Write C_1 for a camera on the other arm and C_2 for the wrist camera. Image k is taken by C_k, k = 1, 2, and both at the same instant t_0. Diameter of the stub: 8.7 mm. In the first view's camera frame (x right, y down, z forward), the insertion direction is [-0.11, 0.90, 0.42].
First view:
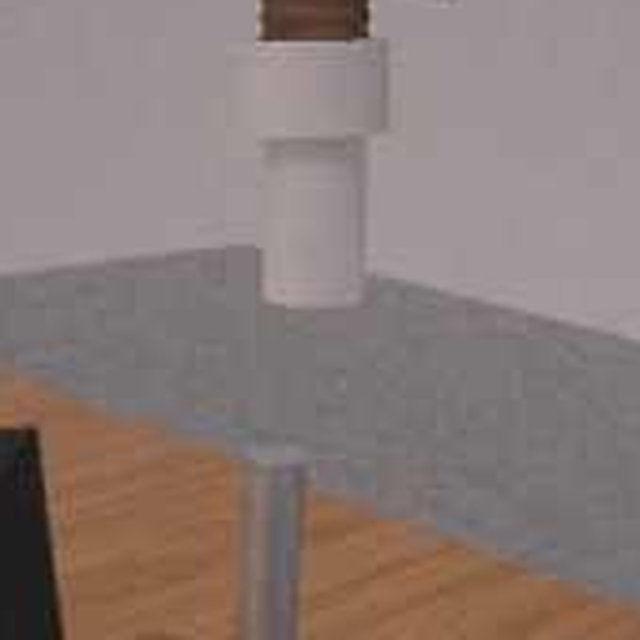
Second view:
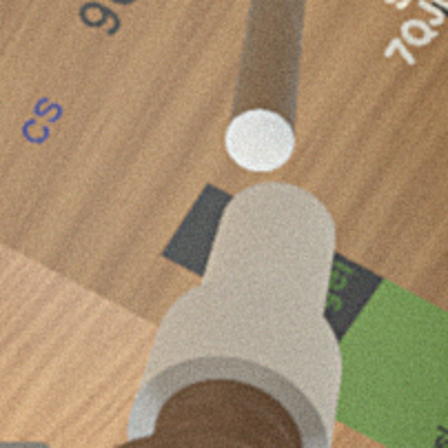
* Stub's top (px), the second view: x=259, y=140
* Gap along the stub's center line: 21.5 mm
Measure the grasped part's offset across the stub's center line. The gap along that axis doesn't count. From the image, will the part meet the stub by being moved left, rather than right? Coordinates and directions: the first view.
Yes
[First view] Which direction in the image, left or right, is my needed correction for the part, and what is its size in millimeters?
Left, 3.5 mm
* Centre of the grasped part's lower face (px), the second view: x=278, y=232
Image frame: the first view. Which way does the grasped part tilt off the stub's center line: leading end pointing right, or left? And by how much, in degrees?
5° right
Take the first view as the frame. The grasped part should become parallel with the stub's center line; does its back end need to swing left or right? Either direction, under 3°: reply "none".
Right
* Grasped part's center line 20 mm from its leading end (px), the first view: x=314, y=145
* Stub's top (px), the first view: x=276, y=455
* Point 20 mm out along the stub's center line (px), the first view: x=286, y=308
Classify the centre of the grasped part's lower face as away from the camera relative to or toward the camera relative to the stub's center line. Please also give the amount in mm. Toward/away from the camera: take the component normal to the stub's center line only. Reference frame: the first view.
0.4 mm away
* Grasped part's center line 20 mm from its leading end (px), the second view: x=250, y=346
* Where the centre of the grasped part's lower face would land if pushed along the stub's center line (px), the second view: x=287, y=136
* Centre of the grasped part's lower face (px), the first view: x=314, y=298
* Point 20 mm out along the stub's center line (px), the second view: x=248, y=228
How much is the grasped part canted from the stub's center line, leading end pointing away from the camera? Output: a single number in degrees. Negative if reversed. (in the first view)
0
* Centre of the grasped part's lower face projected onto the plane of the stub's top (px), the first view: x=302, y=456
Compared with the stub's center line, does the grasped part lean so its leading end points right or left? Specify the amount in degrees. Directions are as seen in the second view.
5° right
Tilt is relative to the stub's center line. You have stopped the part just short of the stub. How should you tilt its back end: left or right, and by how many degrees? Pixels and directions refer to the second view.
Right, 5°
